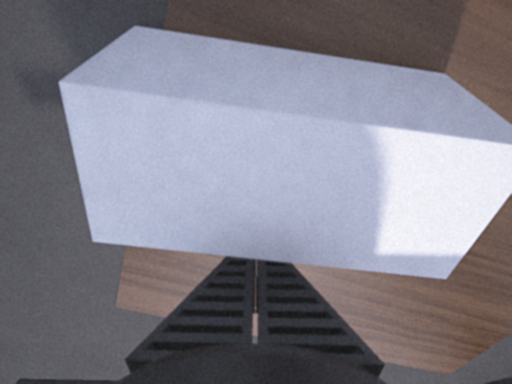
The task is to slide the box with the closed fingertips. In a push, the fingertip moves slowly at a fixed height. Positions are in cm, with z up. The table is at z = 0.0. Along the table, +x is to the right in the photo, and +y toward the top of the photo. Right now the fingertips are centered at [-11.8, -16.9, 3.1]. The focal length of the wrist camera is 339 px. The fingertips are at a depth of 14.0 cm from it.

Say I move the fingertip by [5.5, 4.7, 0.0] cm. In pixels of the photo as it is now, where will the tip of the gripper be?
[424, 154]

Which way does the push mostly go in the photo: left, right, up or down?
right

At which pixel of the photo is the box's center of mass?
[286, 149]

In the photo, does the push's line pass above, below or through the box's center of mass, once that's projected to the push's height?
Below it

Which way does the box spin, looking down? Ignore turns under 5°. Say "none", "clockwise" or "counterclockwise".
counterclockwise
